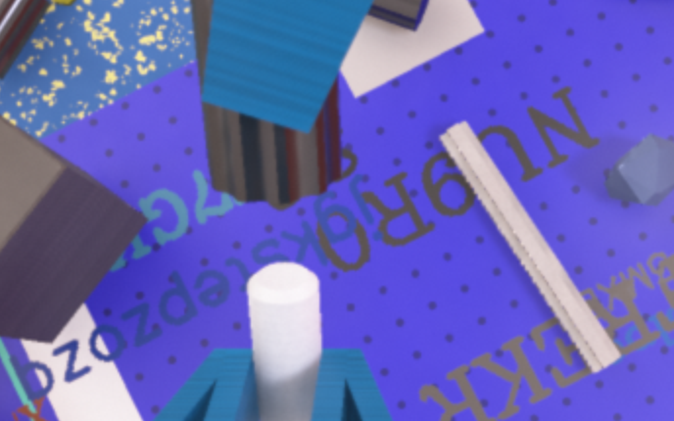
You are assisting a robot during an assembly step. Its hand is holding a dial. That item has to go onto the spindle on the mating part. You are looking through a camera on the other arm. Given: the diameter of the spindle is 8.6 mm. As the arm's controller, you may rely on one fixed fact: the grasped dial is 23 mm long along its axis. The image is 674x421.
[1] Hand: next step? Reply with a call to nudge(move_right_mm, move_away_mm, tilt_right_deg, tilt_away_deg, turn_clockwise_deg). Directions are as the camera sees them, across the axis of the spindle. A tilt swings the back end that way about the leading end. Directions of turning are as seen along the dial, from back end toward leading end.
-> nudge(0.0, -0.1, 0, 0, 0)
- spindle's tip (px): (282, 276)
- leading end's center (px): (275, 172)
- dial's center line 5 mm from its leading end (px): (272, 133)
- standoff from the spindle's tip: 14.0 mm
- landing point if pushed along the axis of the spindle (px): (282, 276)
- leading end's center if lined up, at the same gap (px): (275, 173)
